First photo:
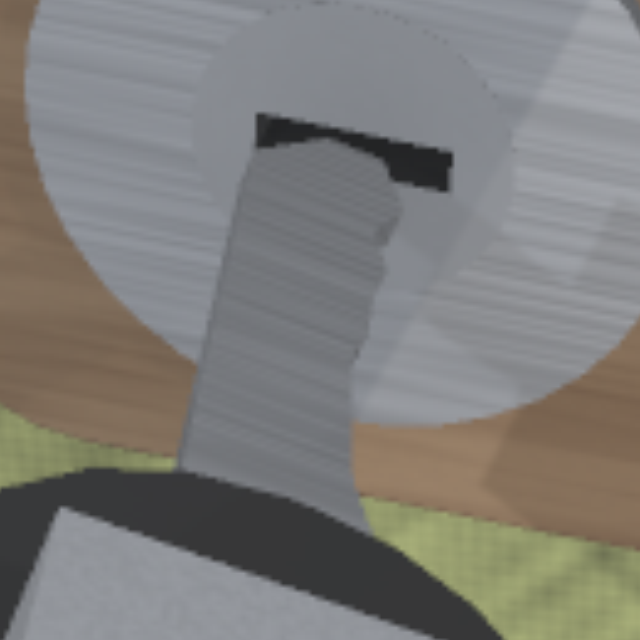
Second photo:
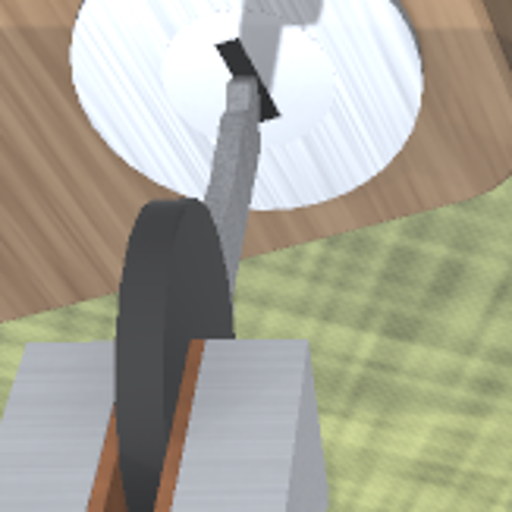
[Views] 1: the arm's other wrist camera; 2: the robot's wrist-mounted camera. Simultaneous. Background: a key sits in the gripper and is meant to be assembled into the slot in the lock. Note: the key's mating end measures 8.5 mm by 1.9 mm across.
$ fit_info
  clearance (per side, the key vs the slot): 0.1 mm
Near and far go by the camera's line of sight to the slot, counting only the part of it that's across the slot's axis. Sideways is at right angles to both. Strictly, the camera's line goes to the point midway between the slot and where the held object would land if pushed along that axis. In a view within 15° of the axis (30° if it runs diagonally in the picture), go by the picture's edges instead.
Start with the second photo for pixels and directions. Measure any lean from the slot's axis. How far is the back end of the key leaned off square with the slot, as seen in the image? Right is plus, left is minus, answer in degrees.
-3°

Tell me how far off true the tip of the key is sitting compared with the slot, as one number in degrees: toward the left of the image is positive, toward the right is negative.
-3°

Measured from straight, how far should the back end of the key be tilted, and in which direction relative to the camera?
6°, away from the camera

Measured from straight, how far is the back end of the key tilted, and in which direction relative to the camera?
6°, toward the camera

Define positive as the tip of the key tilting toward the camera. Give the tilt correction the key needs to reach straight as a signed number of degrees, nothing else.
6

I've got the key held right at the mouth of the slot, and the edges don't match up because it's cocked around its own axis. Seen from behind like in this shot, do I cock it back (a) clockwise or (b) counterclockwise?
b

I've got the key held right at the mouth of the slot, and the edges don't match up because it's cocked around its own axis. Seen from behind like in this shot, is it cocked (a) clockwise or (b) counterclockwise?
a
